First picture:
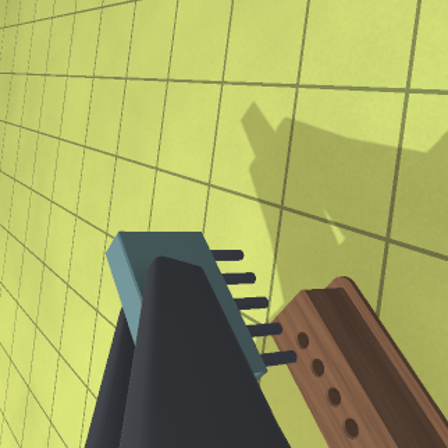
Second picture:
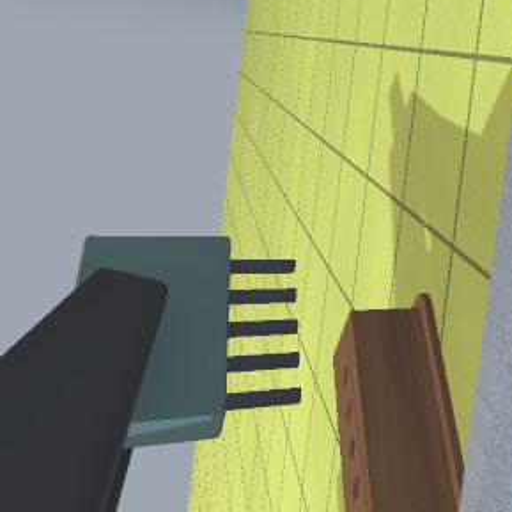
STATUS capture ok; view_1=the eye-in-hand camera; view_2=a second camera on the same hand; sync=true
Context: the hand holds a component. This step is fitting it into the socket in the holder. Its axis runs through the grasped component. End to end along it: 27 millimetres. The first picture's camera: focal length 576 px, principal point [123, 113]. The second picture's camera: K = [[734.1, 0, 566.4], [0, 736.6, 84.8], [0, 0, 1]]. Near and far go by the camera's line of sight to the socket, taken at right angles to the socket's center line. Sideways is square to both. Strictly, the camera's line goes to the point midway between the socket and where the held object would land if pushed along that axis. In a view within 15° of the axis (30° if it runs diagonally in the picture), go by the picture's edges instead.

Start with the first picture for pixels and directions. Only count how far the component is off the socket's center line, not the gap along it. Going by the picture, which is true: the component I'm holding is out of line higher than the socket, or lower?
higher
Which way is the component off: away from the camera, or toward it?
away
